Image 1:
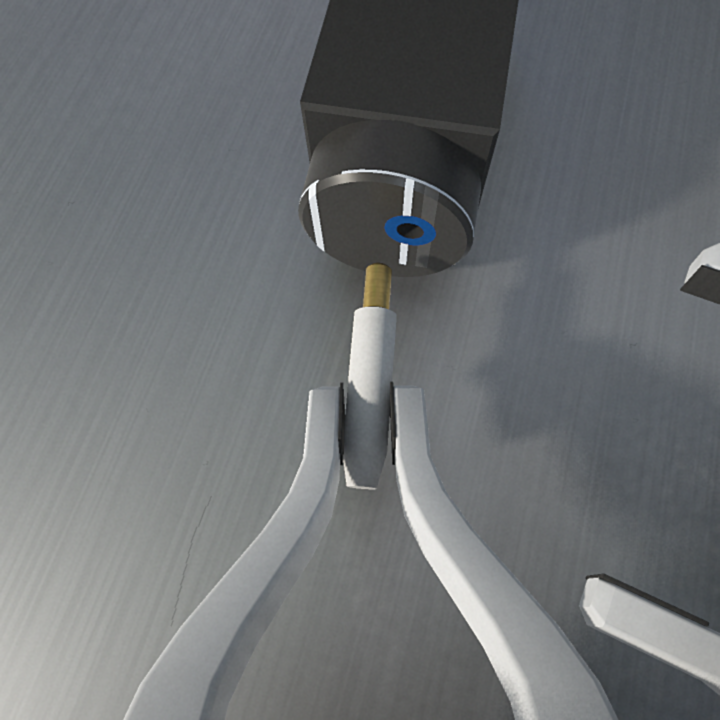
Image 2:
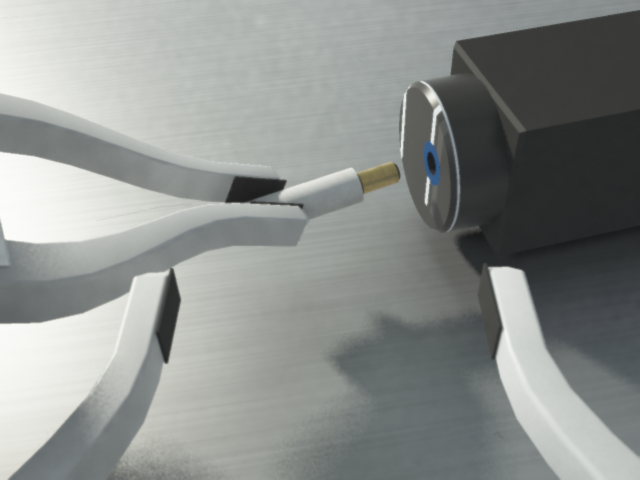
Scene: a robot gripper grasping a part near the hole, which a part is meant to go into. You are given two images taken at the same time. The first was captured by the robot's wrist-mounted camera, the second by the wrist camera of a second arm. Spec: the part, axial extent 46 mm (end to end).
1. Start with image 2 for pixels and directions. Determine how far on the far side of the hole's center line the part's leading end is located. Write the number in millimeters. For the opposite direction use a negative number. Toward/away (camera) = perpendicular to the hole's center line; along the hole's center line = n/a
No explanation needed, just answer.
7
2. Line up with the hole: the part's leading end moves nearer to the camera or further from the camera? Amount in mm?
7 mm nearer
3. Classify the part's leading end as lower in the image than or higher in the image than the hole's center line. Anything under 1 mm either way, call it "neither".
neither
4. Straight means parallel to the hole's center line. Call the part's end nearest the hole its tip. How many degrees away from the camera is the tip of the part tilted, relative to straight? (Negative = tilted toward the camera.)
2°
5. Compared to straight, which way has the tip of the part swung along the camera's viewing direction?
Away from the camera
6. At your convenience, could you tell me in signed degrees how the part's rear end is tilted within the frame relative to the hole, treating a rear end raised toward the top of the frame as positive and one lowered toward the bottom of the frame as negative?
-7°
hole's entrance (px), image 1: [410, 230]
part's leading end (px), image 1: [379, 266]
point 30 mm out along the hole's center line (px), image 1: [384, 363]
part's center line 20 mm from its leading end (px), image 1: [372, 355]
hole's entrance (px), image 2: [431, 163]
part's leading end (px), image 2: [397, 171]
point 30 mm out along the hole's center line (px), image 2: [310, 187]
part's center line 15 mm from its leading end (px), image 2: [341, 189]
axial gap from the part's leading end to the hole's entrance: 7 mm
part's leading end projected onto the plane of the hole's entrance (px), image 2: [422, 166]
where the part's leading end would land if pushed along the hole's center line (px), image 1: [384, 240]
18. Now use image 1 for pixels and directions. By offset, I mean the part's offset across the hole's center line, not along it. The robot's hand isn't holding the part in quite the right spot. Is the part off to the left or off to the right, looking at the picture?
It's off to the left.
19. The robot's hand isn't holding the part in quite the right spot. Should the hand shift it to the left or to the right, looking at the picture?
It should shift it to the right.
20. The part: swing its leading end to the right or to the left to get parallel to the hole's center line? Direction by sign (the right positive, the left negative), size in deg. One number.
7
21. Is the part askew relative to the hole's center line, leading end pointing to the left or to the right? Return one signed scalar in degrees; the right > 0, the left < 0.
-7
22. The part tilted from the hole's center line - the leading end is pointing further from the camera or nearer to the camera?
nearer
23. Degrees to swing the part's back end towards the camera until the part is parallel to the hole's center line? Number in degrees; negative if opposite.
3
